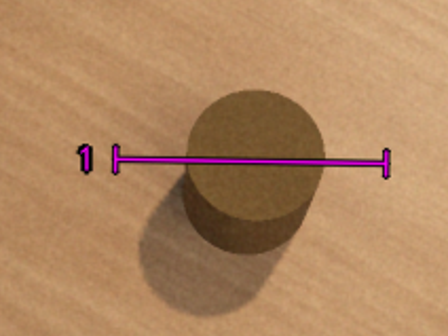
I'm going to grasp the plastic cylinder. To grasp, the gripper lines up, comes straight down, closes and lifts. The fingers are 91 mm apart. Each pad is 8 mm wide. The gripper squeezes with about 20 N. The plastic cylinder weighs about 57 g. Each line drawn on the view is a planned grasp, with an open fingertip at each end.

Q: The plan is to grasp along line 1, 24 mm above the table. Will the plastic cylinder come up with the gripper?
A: Yes.
